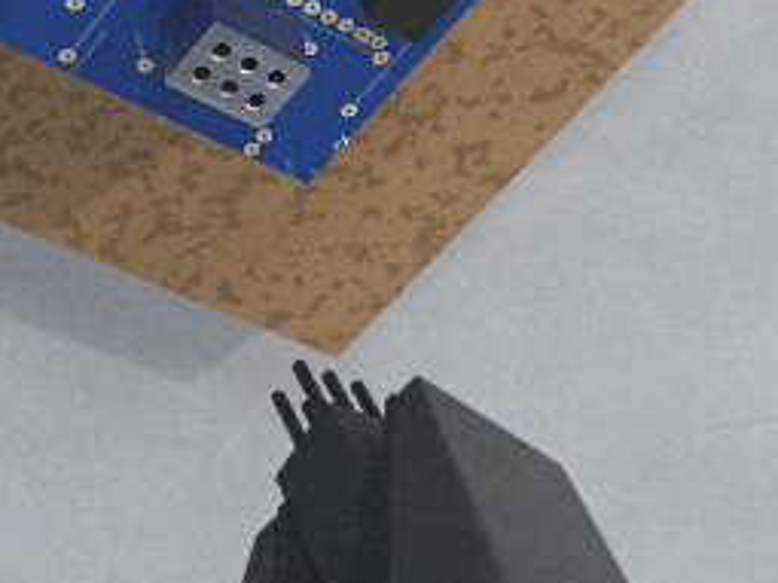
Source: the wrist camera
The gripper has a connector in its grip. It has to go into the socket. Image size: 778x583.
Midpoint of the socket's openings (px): (239, 76)
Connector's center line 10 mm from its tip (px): (373, 493)
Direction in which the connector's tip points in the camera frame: [-0.38, -0.37, 0.85]
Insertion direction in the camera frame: [-0.18, -0.53, 0.83]
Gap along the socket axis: 22.2 mm
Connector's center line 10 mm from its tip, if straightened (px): (341, 517)
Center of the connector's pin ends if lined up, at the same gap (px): (276, 297)
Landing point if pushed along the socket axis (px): (275, 166)

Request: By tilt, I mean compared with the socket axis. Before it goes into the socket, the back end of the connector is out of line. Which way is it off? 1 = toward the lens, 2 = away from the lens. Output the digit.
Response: 1

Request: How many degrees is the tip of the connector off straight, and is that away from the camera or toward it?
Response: 7°, away from the camera

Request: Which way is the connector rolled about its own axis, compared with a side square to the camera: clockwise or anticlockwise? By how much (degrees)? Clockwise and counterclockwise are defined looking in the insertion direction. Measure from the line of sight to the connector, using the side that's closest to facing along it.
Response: Anticlockwise, 33°

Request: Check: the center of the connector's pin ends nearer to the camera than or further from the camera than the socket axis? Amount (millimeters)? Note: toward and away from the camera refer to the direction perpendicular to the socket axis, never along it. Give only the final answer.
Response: Further, 9.6 mm

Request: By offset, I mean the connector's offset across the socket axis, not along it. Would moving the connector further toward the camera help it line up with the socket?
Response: Yes

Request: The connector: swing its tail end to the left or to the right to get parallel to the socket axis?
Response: Left
